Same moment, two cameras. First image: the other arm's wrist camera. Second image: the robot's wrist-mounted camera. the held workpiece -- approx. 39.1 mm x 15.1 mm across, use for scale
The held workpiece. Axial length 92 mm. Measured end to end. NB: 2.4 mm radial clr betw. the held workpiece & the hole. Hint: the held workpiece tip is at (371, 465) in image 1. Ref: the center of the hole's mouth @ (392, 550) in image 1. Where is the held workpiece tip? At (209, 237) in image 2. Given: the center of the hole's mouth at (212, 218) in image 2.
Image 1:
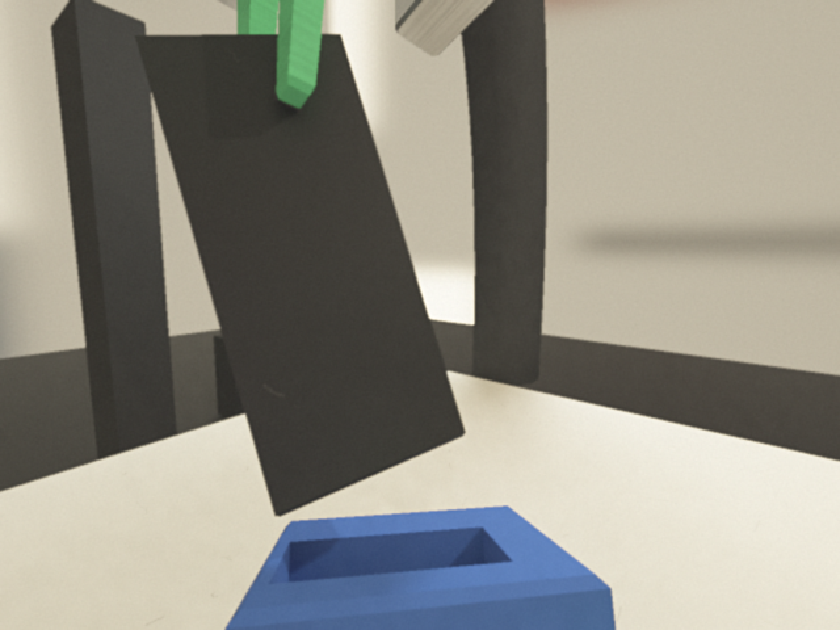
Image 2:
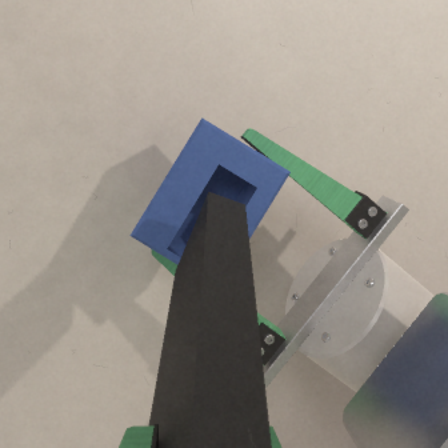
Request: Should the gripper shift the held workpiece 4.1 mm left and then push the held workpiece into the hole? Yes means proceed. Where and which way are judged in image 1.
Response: No. That move goes the wrong way. Tilt the held workpiece's tail end 17 degrees right and 7 degrees farther from the camera, pivoting on its leading end. Turn it 11 degrees clockwise, as seen from its tail end. Shift the held workpiece 4.1 mm right. Then push it straight in.
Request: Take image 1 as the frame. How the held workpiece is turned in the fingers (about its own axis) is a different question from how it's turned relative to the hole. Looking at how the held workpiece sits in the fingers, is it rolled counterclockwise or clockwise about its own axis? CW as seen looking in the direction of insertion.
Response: clockwise
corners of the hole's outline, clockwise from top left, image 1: (290, 541), (482, 526), (513, 561), (268, 584)
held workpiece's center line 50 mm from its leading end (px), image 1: (303, 240)
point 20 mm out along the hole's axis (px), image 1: (391, 448)
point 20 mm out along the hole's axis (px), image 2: (213, 230)
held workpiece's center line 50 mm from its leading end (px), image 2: (203, 341)
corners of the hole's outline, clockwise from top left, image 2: (218, 164), (257, 187), (205, 272), (166, 249)
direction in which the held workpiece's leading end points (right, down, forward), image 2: [0.06, -0.31, 0.95]
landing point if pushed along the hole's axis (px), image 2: (208, 227)
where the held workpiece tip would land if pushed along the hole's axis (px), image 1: (372, 553)
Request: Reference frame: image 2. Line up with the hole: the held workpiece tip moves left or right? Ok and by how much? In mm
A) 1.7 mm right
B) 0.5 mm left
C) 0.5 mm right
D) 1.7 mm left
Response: A
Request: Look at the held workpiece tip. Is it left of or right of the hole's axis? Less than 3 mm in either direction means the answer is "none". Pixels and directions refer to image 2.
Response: none
